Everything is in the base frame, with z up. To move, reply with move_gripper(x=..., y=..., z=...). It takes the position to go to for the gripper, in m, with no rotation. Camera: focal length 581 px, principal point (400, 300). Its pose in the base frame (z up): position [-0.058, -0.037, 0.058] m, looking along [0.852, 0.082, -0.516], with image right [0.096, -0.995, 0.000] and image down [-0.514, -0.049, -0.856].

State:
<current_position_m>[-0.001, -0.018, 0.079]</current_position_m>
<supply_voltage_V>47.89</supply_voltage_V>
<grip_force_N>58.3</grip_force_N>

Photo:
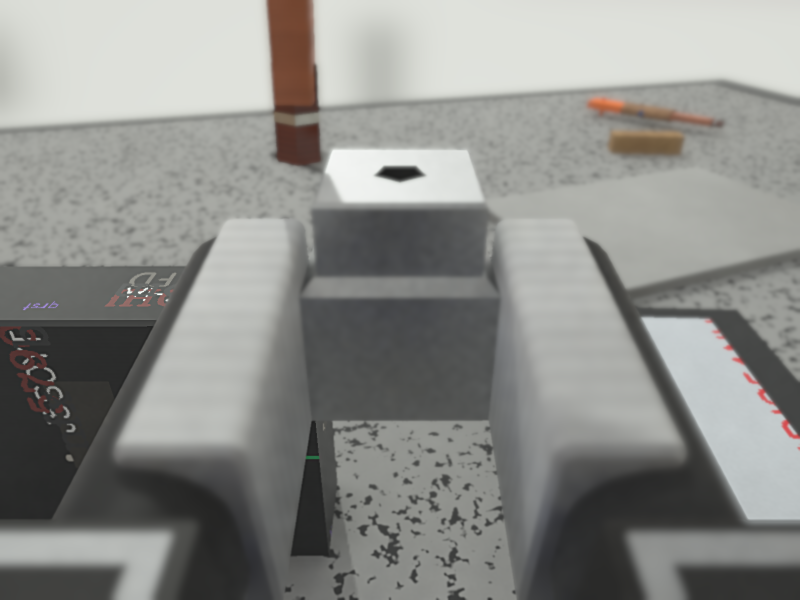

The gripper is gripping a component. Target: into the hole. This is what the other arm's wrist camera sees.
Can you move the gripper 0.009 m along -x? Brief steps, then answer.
Now at [-0.001, -0.018, 0.079]
Move by [-0.009, 0.000, 0.000]
x: -0.001 - 0.009 = -0.010
y: -0.018 + 0.000 = -0.018
z: 0.079 + 0.000 = 0.079
Answer: move_gripper(x=-0.010, y=-0.018, z=0.079)
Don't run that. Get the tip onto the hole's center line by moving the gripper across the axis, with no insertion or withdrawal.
move_gripper(x=-0.003, y=-0.028, z=0.079)
